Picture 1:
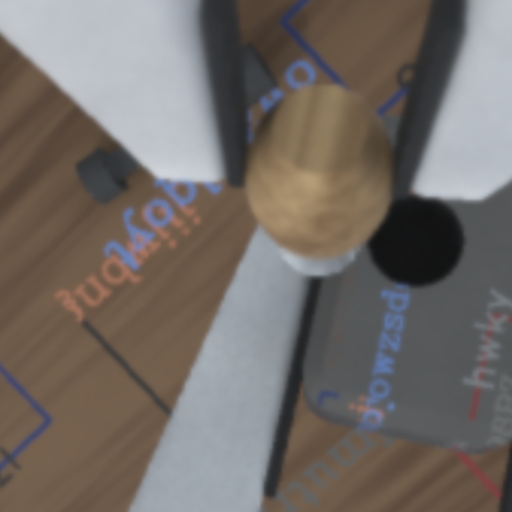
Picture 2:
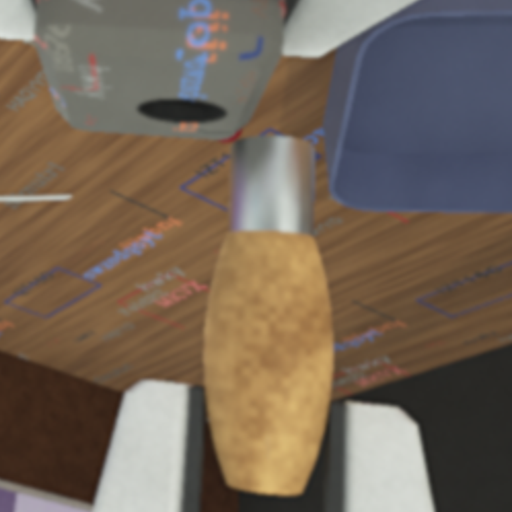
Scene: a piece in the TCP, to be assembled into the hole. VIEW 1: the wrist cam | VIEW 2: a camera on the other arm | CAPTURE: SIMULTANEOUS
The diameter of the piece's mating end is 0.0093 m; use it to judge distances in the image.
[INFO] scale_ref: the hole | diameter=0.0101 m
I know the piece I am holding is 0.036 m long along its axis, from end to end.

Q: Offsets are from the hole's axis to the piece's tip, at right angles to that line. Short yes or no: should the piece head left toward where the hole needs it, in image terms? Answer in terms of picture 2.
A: Yes

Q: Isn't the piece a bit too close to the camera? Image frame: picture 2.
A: Yes

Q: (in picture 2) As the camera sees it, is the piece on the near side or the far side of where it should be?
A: the near side

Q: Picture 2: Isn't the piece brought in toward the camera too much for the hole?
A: Yes
